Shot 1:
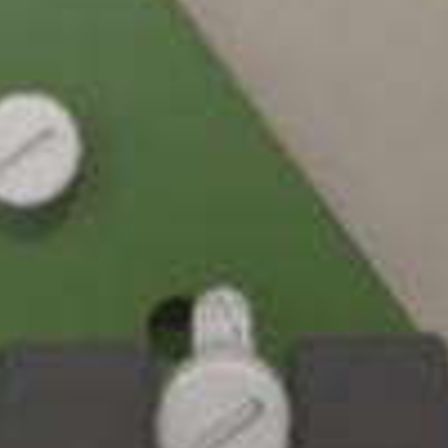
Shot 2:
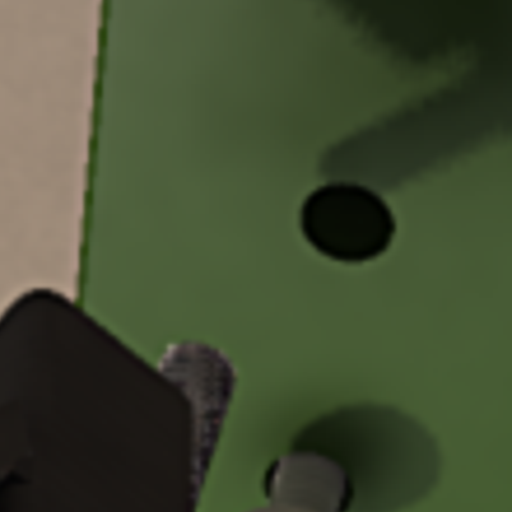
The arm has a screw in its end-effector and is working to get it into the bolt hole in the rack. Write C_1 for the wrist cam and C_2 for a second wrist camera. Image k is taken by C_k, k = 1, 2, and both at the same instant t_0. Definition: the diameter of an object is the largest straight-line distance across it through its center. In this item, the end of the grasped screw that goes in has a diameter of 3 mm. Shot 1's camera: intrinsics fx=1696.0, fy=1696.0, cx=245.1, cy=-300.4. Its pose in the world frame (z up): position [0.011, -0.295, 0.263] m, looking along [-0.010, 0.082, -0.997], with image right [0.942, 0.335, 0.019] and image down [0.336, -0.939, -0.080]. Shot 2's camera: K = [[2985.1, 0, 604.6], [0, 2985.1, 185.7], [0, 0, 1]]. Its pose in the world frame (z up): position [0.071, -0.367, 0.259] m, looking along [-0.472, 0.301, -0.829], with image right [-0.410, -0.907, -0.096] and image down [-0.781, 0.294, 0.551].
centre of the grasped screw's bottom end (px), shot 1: [222, 317]
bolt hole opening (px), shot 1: [179, 329]
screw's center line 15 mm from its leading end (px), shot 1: [223, 416]
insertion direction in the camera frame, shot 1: [-0.02, 0.08, 1.00]
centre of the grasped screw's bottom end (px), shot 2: [198, 372]
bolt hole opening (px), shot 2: [347, 223]
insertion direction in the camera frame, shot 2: [0.10, -0.55, 0.83]
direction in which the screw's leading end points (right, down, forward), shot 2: [0.10, -0.55, 0.83]
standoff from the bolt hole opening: 0.009 m
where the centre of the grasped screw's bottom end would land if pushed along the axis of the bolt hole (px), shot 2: [248, 228]
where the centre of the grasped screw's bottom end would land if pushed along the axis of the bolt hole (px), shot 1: [221, 271]

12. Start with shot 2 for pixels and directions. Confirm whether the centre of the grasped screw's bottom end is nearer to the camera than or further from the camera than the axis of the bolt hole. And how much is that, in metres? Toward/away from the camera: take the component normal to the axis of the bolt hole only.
further, 0.002 m

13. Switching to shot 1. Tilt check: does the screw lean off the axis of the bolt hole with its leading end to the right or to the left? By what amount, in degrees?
0°
